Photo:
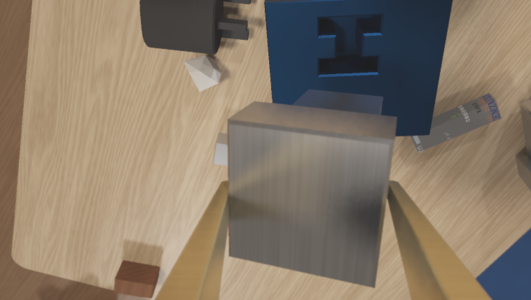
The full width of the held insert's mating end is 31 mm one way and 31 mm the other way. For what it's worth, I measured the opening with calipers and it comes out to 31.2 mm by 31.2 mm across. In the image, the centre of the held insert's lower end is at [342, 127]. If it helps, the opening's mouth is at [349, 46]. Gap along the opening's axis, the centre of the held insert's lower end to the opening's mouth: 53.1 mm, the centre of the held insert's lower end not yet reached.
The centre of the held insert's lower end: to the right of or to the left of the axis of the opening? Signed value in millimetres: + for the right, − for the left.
-12.4

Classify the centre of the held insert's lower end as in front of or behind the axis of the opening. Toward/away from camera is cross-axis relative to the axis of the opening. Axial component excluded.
Behind

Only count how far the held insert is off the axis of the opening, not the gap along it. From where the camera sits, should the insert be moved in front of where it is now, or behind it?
in front

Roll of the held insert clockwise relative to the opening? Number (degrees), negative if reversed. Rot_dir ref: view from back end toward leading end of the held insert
+3

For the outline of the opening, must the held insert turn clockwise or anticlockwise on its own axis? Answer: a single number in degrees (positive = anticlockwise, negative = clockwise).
+3

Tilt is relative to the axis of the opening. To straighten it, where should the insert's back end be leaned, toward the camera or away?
It should be leaned away from the camera.

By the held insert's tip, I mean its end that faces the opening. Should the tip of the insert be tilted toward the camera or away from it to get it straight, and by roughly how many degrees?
Toward the camera, 19°

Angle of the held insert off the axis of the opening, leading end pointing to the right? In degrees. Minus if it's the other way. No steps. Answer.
+11

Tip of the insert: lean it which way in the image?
Left
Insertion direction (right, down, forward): [0.01, -0.55, 0.83]
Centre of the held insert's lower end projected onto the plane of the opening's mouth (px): [332, 74]
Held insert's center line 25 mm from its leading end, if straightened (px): [349, 162]
